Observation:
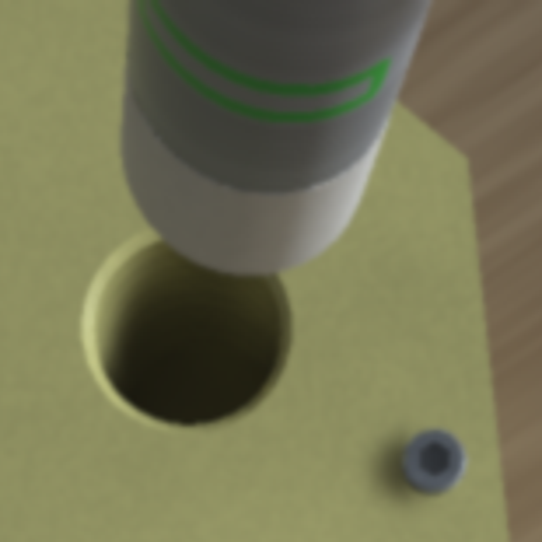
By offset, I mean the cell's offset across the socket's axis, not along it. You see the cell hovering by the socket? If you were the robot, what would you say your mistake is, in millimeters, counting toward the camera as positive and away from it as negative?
+2.9 mm
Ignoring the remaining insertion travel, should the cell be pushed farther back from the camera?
Yes.
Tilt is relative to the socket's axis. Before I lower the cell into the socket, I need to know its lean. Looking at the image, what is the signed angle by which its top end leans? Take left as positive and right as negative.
-8°
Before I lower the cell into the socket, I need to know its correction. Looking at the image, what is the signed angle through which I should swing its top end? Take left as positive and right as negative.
8°
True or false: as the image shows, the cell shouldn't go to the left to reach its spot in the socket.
False
